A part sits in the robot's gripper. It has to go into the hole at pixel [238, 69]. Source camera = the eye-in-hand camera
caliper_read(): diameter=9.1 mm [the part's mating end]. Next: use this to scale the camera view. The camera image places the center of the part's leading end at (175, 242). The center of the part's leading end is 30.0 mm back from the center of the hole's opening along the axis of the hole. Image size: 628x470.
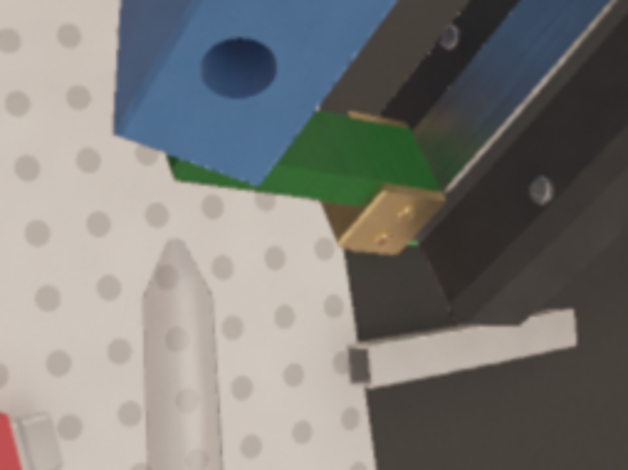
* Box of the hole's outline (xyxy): [199, 37, 277, 98]
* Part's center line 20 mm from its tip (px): (181, 386)
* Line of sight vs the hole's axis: 38°
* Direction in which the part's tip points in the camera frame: [-0.04, -0.87, 0.50]
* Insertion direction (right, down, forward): [0.00, -0.71, 0.70]
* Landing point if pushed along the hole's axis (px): (173, 96)
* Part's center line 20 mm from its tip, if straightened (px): (176, 367)
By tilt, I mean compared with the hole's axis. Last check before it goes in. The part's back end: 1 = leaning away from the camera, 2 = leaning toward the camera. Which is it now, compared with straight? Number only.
1
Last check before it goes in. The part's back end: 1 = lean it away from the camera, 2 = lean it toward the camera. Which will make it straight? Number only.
2
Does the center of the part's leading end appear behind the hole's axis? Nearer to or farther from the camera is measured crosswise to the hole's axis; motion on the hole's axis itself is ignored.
Yes
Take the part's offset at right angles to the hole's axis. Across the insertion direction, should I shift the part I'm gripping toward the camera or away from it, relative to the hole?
I should shift it toward the camera.
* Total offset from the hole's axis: 11.1 mm
